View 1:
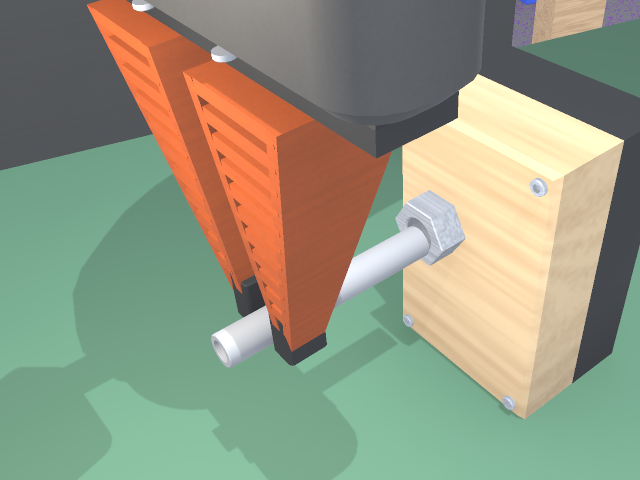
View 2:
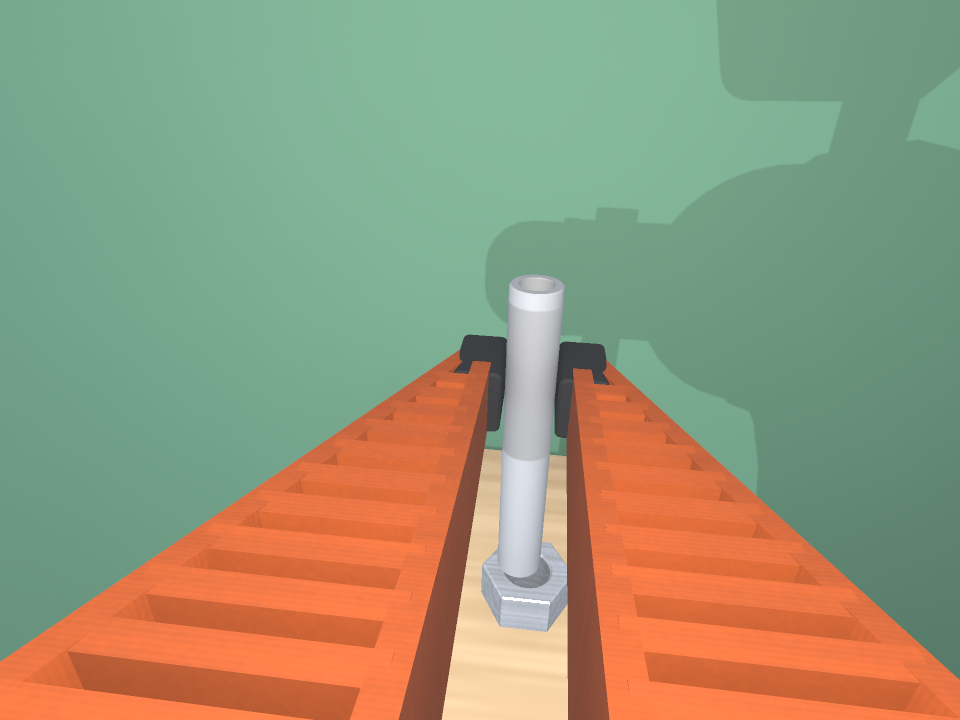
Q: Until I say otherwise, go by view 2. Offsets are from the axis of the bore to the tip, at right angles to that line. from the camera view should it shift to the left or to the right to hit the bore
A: to the right
